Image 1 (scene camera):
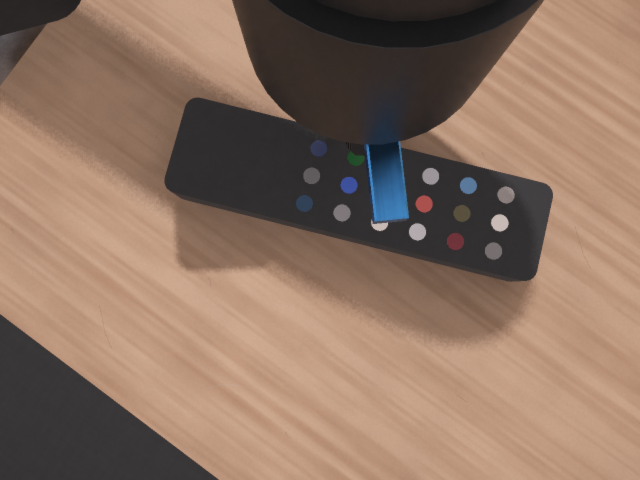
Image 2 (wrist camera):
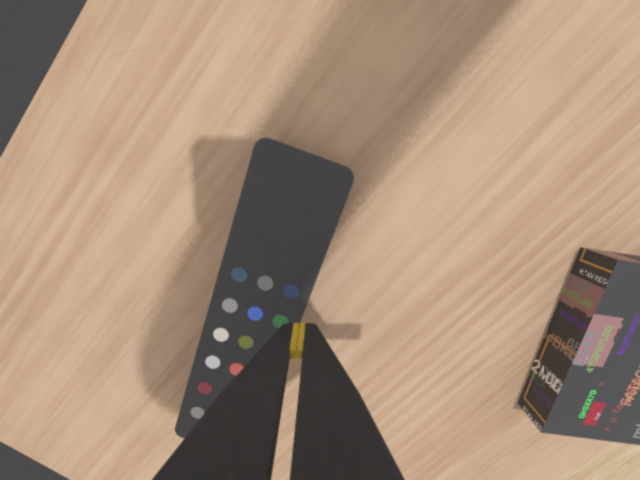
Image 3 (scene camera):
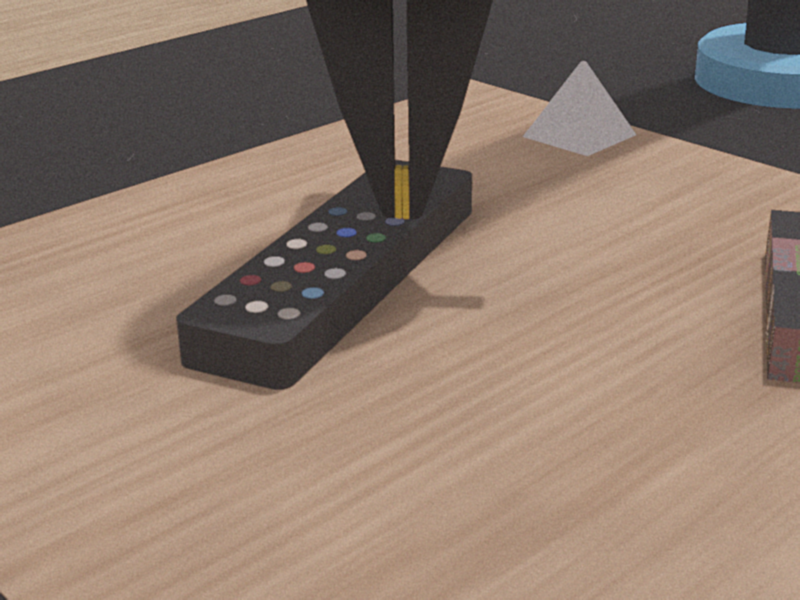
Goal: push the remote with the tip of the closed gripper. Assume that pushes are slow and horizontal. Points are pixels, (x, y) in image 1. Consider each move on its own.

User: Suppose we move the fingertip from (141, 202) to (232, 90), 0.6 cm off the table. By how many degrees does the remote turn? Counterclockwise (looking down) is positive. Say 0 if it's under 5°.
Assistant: -22

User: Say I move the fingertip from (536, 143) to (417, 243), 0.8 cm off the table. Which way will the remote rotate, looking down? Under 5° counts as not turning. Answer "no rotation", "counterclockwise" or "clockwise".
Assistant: clockwise

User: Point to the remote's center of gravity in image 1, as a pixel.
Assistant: (356, 191)

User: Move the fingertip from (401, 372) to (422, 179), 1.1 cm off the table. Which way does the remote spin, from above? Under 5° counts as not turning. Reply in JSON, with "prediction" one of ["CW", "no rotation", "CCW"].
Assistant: {"prediction": "CCW"}

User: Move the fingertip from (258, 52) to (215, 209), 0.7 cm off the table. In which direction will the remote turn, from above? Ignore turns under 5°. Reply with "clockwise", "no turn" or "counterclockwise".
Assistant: counterclockwise

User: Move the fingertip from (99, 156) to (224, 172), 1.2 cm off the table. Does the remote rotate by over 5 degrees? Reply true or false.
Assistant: false

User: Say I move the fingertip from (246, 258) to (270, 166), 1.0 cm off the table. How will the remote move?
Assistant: It slides, and turns clockwise by about 20° (seen from above).

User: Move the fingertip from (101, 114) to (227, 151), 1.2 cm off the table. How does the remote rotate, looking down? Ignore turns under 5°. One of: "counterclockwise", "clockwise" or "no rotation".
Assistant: no rotation

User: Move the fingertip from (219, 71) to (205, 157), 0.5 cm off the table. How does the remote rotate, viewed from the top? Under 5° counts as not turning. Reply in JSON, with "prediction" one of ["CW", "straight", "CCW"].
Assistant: {"prediction": "CCW"}

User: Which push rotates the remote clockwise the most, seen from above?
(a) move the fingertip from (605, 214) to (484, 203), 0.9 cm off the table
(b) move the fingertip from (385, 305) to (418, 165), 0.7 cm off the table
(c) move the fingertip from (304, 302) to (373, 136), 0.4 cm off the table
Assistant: (c)

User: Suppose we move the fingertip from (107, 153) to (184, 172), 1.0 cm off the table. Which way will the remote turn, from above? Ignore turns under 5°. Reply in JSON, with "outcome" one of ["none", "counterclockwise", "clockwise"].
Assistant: {"outcome": "none"}

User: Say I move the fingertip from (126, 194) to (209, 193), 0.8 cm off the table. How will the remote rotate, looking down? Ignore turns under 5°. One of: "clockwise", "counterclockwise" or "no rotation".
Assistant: no rotation

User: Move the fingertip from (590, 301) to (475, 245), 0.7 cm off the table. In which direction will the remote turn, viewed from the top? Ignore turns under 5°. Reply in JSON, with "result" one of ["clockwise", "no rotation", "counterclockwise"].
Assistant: {"result": "no rotation"}
